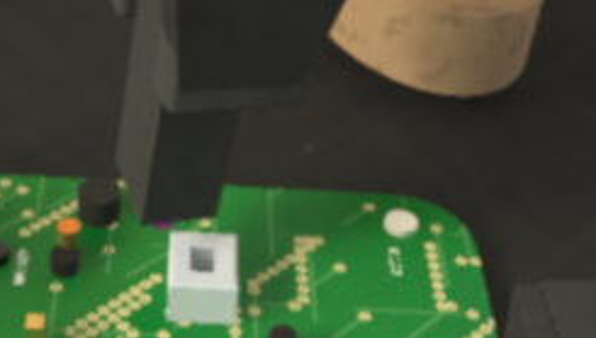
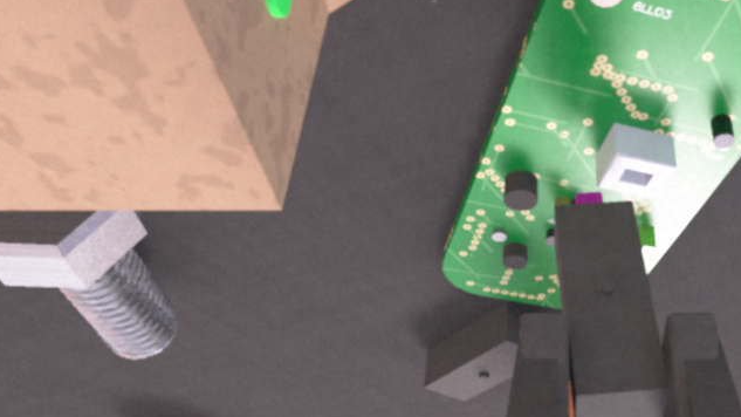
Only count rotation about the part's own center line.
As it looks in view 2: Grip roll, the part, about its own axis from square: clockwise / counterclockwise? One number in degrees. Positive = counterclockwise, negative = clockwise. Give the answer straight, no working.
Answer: 0.2
